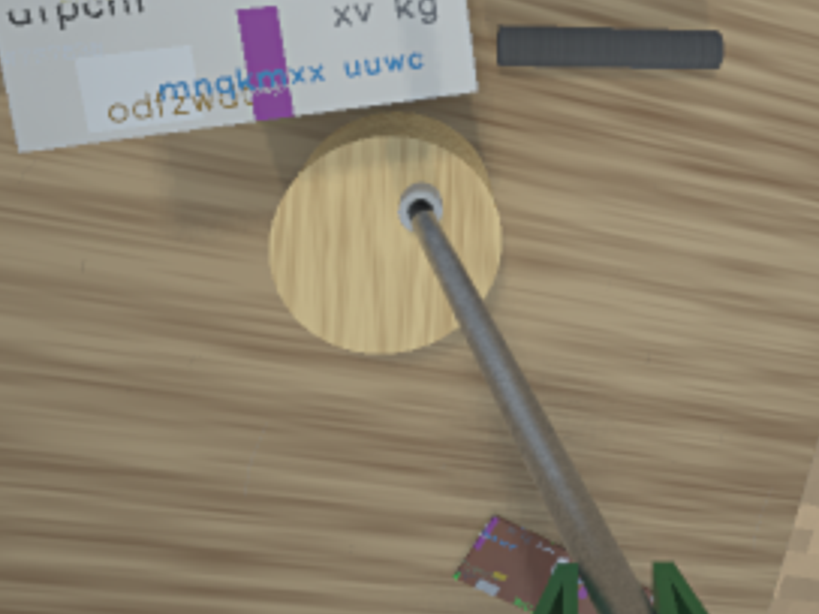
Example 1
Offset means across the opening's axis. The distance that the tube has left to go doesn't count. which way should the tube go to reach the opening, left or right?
left
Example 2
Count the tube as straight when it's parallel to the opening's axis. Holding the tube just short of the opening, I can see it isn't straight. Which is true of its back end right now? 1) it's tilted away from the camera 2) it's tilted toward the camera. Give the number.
1
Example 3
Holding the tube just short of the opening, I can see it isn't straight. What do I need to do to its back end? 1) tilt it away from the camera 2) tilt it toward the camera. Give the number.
2
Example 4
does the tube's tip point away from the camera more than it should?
no
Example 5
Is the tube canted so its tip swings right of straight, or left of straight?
Left
